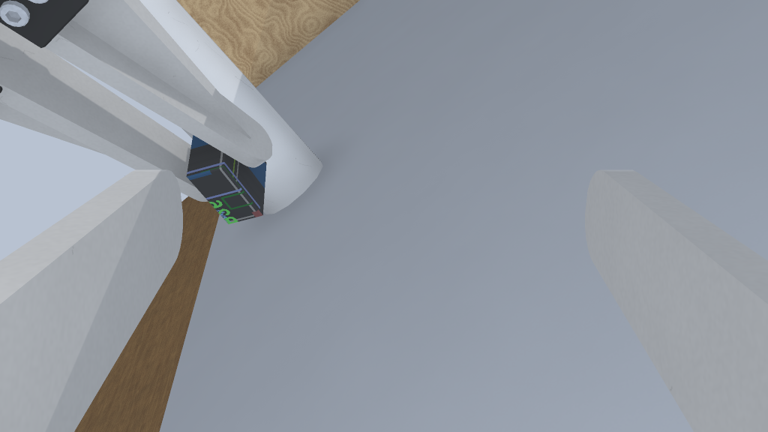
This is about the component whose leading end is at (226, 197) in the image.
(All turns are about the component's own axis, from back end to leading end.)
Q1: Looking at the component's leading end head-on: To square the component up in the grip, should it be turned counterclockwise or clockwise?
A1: counterclockwise
